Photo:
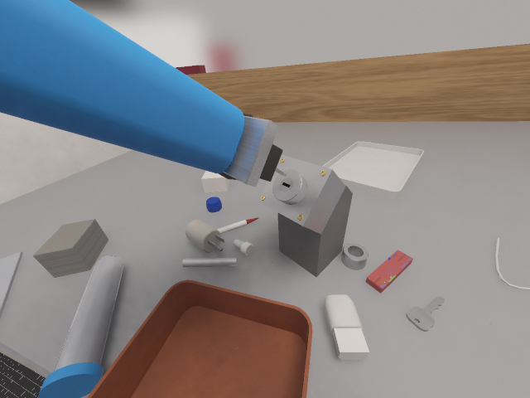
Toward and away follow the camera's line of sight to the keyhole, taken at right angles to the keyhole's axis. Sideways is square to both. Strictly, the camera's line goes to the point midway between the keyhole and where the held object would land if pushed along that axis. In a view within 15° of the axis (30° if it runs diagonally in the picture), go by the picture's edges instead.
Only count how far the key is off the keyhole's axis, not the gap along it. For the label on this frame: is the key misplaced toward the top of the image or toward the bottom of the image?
Top
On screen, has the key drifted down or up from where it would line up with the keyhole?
Up
